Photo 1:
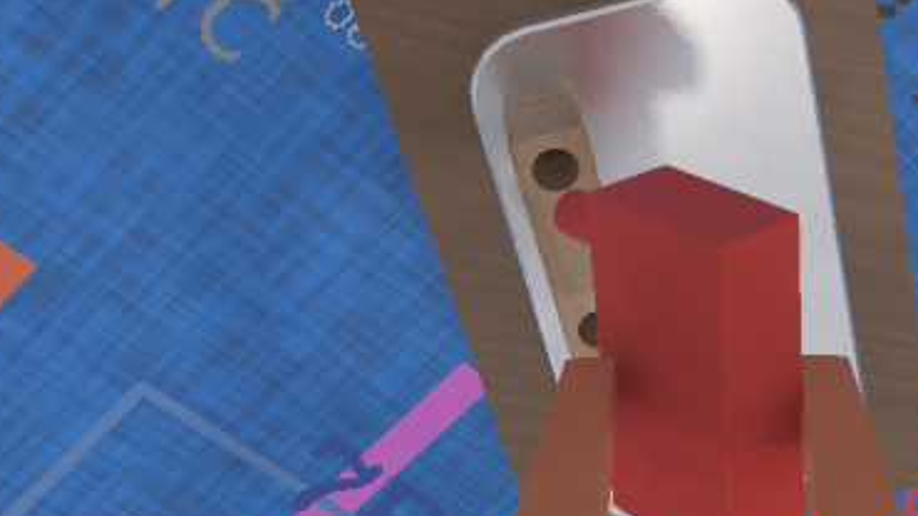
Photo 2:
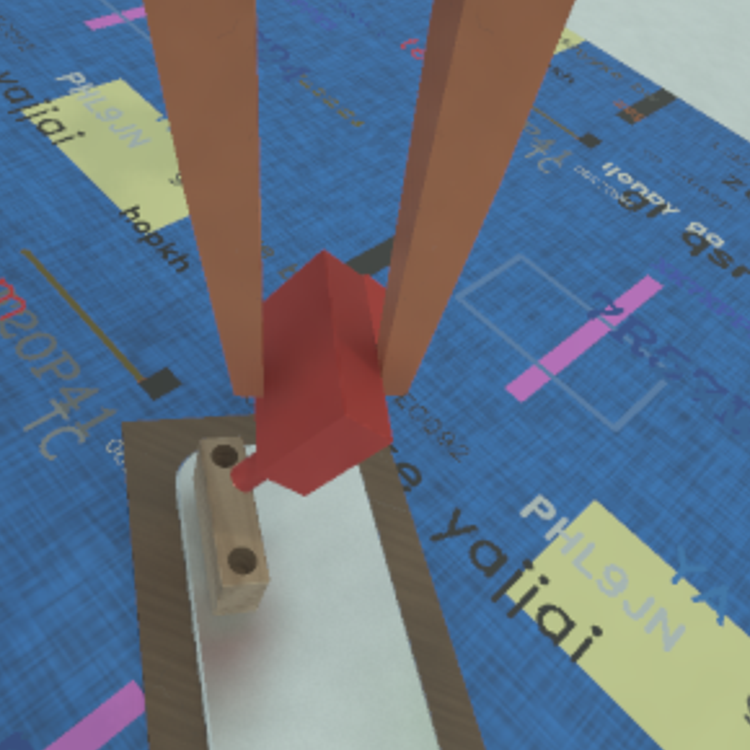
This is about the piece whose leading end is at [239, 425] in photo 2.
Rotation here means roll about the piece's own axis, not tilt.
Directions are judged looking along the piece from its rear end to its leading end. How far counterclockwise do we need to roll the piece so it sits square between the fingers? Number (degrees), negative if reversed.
-3
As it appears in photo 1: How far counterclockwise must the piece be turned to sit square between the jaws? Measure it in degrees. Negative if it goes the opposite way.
-3
